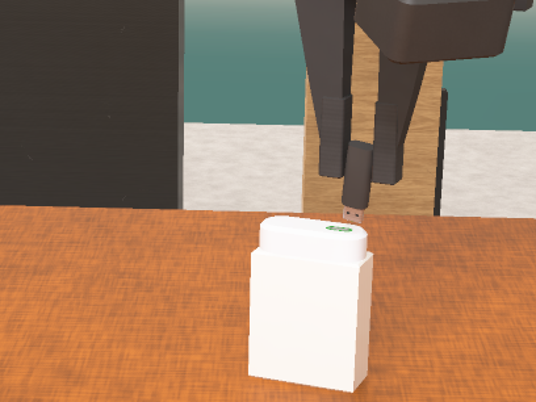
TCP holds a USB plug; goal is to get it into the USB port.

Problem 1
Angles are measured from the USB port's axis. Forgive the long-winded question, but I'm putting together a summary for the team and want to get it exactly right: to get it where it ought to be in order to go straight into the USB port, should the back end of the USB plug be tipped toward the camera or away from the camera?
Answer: Away
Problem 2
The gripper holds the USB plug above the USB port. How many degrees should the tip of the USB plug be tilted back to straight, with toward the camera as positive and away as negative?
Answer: +14.1°
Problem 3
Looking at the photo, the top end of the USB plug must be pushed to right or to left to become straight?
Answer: left
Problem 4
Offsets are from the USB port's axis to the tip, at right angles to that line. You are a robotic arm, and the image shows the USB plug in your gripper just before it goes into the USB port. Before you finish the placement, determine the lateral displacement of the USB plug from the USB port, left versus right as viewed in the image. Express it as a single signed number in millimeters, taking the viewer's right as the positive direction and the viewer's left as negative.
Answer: +5.1 mm
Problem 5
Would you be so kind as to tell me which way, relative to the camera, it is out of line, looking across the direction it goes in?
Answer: Toward the camera
